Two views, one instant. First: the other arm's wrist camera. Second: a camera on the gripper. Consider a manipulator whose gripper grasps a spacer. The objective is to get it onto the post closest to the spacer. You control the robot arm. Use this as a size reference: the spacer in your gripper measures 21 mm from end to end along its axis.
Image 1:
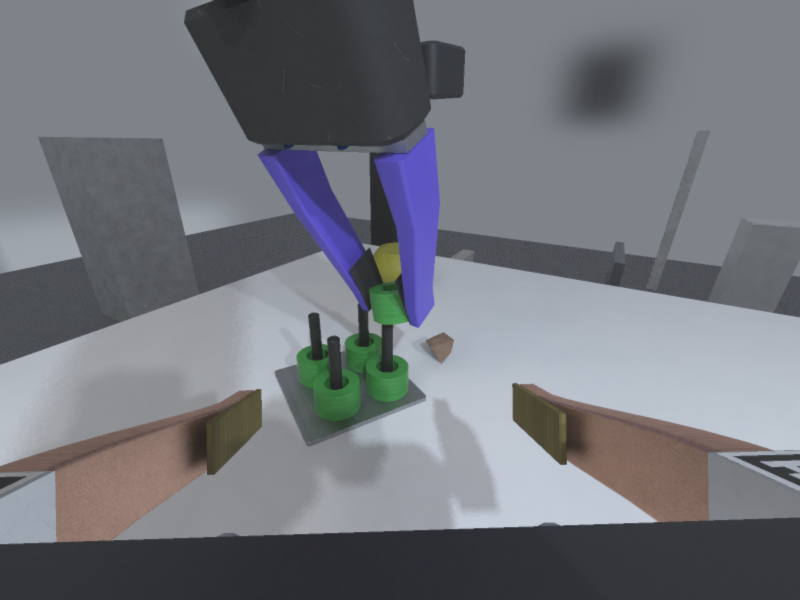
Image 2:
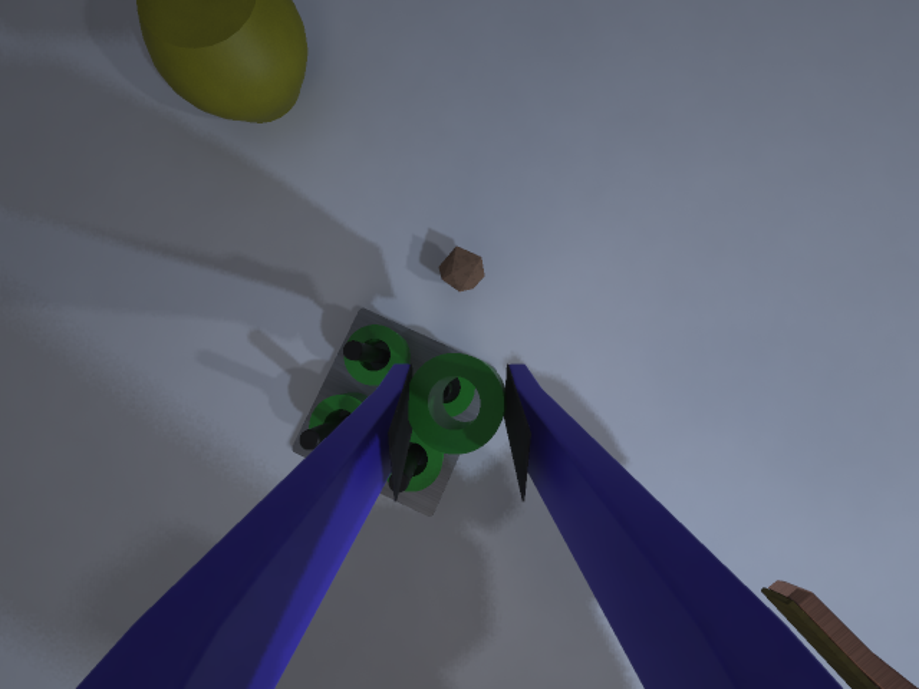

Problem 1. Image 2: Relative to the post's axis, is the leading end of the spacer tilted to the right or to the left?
Right
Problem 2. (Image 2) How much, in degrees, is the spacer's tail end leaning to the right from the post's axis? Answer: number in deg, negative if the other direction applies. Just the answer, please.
-11
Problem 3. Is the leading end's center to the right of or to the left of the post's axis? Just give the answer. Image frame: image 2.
Right
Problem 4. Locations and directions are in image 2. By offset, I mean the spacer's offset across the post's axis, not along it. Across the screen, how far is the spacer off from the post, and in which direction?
10 mm to the right
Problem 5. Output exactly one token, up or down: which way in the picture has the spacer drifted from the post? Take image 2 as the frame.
down
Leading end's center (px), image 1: [396, 315]
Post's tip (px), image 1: [387, 324]
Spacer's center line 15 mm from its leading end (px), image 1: [394, 295]
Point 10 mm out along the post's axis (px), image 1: [387, 312]
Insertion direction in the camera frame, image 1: [-0.01, 0.91, 0.41]
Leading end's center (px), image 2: [464, 398]
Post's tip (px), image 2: [440, 390]
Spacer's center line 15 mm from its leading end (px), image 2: [457, 401]
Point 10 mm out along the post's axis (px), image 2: [438, 392]
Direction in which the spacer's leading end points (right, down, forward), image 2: [0.19, 0.10, 0.98]
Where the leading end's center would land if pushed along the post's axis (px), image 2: [464, 396]
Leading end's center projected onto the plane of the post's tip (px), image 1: [396, 329]
